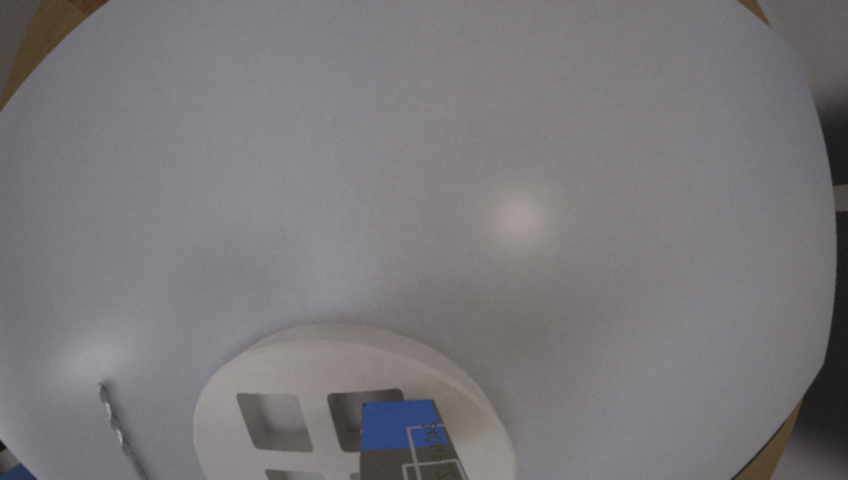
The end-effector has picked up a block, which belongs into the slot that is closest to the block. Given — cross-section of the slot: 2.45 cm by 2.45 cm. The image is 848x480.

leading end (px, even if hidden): [399, 429]
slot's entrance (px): [370, 423]
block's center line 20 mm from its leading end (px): [406, 468]
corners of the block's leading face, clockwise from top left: [363, 402], [433, 399], [432, 452], [367, 455]
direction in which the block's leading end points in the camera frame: [-0.16, 0.02, 0.99]
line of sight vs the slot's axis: 34°
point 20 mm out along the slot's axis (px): [363, 461]
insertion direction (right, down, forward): [-0.07, 0.01, 1.00]
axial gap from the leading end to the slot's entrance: 1.3 mm
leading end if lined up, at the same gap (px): [369, 425]

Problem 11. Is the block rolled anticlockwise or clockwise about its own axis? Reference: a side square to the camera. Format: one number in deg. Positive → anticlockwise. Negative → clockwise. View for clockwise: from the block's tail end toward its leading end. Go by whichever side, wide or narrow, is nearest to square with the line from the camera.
-6

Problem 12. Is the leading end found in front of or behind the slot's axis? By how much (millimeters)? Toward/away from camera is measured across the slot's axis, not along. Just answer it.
behind, 0.6 mm

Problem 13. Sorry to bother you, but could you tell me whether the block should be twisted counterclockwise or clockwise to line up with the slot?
Counterclockwise

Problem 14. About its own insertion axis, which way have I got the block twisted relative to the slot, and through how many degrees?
Clockwise, through 7 degrees.

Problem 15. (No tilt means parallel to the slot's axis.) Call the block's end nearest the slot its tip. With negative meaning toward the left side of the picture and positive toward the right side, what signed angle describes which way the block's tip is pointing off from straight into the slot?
-5°
